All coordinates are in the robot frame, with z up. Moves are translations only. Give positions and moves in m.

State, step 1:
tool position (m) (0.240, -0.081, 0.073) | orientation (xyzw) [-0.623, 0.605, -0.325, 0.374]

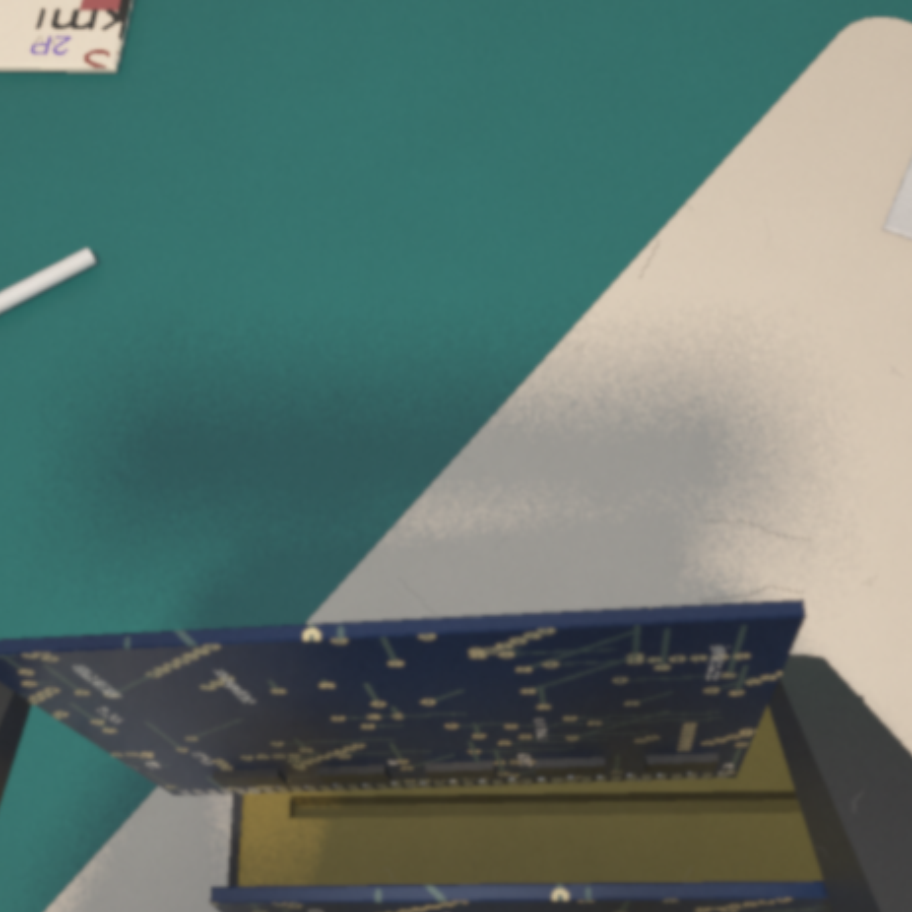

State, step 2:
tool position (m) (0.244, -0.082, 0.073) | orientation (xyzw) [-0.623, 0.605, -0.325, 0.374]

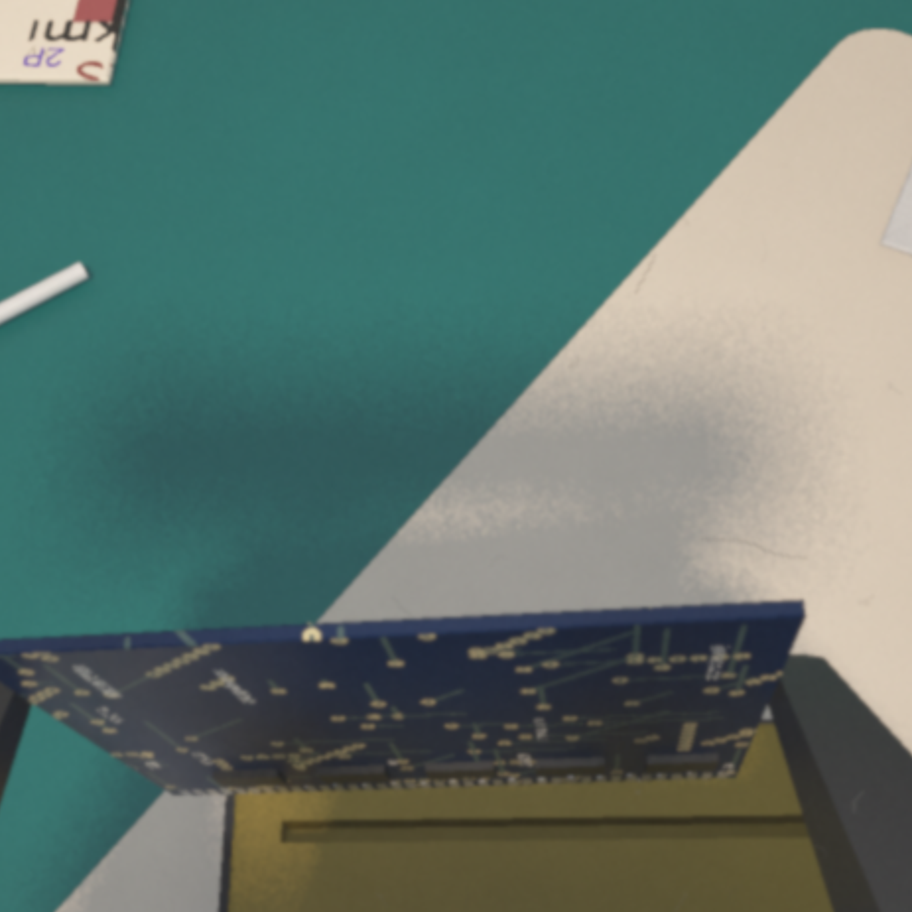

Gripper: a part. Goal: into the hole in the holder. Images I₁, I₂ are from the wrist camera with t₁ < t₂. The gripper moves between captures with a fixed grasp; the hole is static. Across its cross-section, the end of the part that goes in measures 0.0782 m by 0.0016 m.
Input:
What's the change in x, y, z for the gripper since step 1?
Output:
(0.004, -0.001, 0.000)
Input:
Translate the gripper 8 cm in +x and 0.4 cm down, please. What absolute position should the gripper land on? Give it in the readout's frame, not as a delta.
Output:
(0.324, -0.082, 0.069)
